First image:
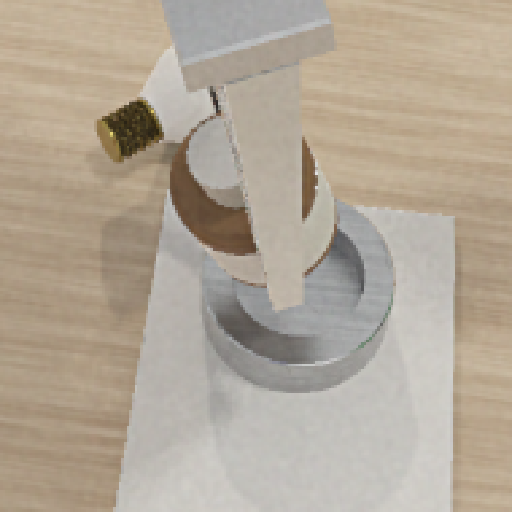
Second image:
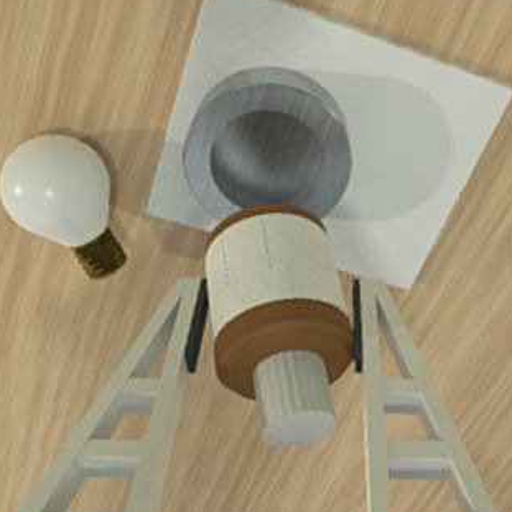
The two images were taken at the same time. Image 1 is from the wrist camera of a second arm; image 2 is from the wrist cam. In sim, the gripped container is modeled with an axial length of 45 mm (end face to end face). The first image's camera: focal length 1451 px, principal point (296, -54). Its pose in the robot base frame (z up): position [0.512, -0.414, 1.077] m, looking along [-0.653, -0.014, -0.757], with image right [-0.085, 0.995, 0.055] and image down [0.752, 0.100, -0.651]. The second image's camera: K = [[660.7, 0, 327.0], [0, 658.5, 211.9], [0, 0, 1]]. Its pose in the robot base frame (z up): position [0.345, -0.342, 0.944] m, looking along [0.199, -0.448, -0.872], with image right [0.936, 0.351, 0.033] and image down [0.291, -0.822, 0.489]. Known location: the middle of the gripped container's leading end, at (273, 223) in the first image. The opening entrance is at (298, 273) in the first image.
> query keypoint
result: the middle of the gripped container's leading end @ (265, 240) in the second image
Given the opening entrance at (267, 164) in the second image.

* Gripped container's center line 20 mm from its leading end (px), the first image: (253, 194)
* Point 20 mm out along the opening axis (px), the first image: (304, 227)
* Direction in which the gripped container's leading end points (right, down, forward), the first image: [0.18, 0.45, 0.88]
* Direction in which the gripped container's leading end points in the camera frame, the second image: [-0.19, -0.71, 0.68]
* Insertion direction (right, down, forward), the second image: [-0.03, -0.49, 0.87]
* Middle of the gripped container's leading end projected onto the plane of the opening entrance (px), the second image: (270, 189)
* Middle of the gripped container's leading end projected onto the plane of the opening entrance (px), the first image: (268, 282)
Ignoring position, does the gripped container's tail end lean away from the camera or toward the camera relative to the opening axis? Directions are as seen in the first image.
Toward
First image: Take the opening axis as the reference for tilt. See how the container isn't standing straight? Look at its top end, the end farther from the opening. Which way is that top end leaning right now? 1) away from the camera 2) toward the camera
2
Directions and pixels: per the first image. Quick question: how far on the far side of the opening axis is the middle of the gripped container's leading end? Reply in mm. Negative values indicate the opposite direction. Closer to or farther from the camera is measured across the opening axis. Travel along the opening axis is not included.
-2.8
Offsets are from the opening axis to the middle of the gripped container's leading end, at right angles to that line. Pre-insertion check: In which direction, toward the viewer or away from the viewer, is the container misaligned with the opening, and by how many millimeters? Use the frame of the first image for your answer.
Toward the viewer, 2.8 mm
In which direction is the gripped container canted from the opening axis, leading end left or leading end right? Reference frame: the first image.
Right
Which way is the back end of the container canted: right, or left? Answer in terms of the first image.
It's canted left.
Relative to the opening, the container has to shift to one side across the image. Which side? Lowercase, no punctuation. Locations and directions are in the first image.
right
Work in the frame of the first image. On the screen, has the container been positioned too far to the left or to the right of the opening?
It has been positioned too far to the left.
